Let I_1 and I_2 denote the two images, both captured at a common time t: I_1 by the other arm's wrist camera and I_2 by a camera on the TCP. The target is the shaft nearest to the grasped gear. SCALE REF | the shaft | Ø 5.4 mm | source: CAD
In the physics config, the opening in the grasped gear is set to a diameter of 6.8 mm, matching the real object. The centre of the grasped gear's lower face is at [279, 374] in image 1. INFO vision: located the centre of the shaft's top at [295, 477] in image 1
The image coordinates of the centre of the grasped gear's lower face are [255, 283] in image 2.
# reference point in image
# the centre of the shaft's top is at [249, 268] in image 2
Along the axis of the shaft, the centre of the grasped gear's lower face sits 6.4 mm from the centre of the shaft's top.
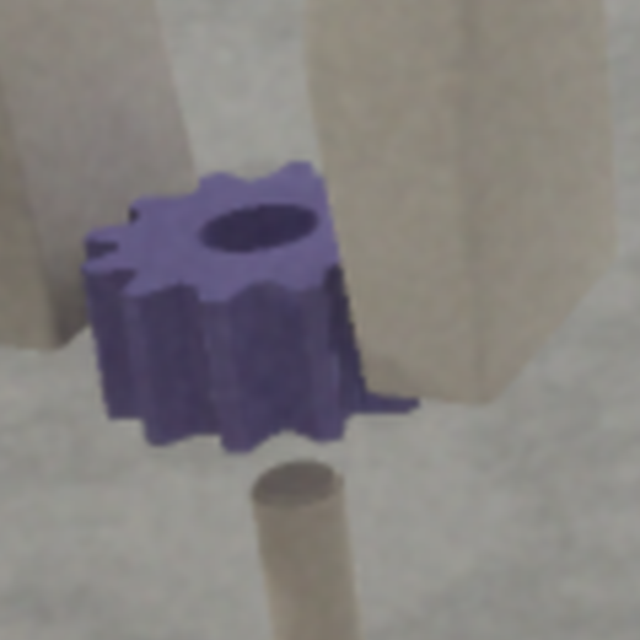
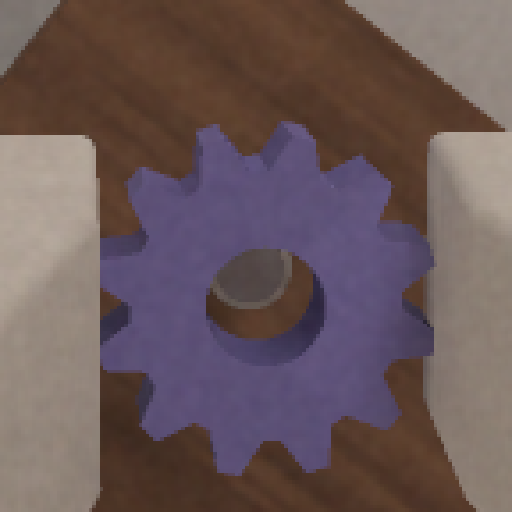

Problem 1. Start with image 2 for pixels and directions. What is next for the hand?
It's lined up and straight, so slide it straight on.

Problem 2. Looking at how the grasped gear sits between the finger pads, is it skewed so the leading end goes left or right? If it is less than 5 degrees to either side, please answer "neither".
neither
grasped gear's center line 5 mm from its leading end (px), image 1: [267, 291]
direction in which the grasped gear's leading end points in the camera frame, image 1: [0.13, 0.94, 0.33]
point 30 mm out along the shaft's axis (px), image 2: [286, 353]
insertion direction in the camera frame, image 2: [0.02, -0.11, 0.99]
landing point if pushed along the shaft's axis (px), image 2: [249, 268]
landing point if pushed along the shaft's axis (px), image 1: [295, 477]
